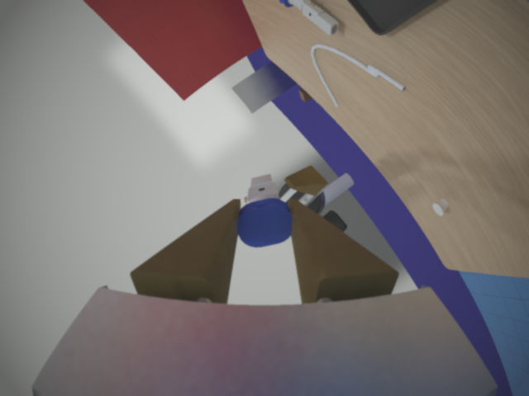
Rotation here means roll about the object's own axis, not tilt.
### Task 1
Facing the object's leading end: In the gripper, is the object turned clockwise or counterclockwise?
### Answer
clockwise
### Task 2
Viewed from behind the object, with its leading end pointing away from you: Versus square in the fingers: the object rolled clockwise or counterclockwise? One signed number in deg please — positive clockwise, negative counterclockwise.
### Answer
-12.9
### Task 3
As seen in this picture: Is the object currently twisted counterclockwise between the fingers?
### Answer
yes
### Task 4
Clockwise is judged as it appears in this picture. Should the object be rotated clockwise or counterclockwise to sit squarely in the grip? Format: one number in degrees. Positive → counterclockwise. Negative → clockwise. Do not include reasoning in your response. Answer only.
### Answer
-12.9
